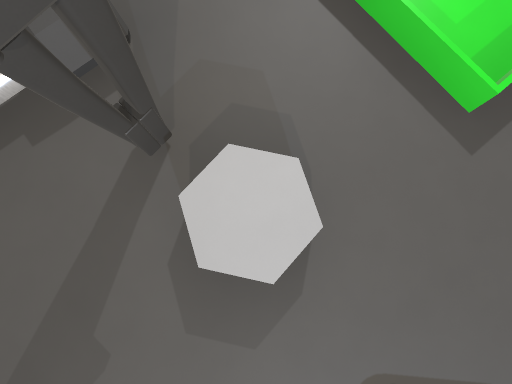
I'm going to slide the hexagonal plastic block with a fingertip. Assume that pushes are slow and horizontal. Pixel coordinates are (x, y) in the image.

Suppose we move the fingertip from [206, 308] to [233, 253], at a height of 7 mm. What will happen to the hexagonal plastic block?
It slides along with almost no turn.
